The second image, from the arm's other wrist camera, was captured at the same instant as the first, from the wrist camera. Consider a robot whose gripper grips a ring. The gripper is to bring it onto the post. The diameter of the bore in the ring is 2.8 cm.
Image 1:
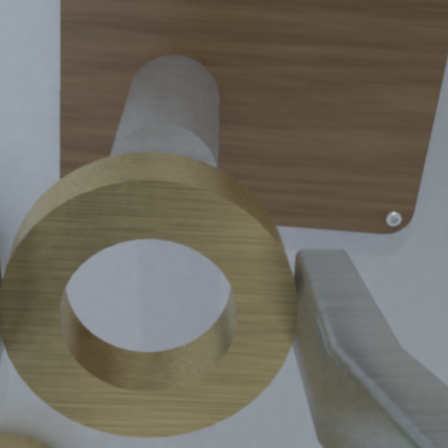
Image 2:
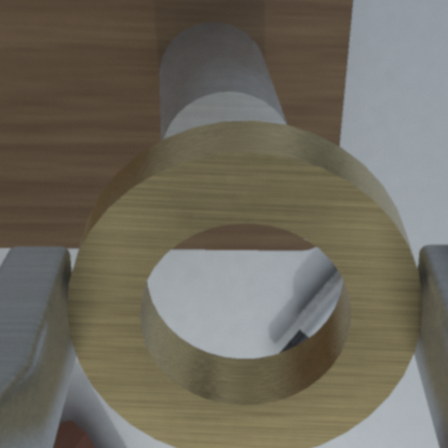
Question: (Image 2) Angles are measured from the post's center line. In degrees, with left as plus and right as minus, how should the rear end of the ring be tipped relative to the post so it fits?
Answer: -5°

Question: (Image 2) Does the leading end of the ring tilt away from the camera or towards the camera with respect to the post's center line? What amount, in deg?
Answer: towards, 1°

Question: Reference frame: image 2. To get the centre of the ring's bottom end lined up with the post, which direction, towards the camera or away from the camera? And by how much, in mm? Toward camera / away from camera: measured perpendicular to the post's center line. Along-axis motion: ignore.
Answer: towards, 1 mm

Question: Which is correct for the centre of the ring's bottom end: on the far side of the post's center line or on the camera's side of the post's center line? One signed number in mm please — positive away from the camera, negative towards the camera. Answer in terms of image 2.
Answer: 1
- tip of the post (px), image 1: (162, 177)
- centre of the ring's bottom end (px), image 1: (148, 282)
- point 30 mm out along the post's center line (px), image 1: (152, 242)
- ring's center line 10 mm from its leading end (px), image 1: (148, 313)
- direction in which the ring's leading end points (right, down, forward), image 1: [-0.02, -0.46, 0.89]
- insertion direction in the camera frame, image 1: [0.06, -0.48, 0.88]
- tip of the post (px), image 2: (227, 155)
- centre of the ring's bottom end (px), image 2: (245, 275)
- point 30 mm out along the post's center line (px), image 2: (240, 223)
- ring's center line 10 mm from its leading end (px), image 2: (245, 311)
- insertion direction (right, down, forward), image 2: [-0.10, -0.44, 0.89]
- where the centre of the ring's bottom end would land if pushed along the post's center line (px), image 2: (224, 159)
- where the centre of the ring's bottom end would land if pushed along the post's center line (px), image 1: (164, 173)

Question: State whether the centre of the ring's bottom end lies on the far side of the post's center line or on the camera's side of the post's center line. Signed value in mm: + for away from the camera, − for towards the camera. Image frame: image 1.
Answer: -1

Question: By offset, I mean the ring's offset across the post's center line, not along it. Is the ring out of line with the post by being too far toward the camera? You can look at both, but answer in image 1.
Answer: Yes
